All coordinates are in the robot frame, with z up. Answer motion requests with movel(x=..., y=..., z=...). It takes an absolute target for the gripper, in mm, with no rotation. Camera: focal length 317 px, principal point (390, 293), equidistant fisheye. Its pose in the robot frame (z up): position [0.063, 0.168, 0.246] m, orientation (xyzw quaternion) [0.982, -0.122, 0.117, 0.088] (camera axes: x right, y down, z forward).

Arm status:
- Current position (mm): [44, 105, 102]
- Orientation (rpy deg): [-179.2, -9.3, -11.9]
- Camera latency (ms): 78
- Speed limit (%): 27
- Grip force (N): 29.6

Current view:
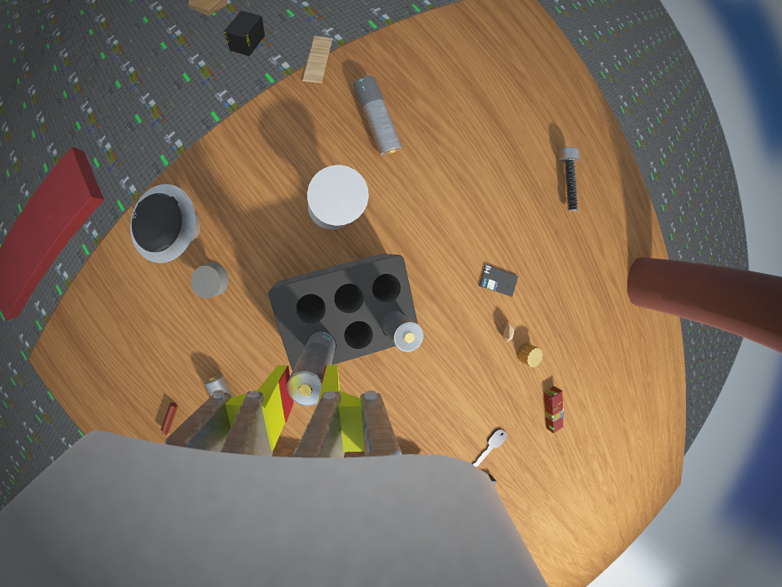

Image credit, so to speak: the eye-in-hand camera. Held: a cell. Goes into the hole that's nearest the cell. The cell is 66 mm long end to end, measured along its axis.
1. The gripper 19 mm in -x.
movel(x=25, y=105, z=102)
